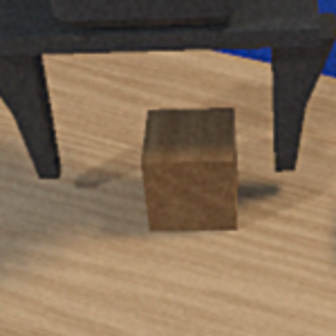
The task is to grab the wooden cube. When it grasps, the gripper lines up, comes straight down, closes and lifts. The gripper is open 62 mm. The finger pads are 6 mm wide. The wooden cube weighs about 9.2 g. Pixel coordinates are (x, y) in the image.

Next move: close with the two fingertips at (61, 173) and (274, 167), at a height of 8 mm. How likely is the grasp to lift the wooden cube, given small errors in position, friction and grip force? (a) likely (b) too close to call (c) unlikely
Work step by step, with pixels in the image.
Way in: clear.
The fingers overlap it by 17 mm from their tips.
Width at the pads: 24 mm
Once gripped, the pads press on it head-on.
Weight: about 9.2 g
Center of mass: (192, 169), 6 mm horizontally from the middle of where it's gripped
The pads can hold that.
Answer: a
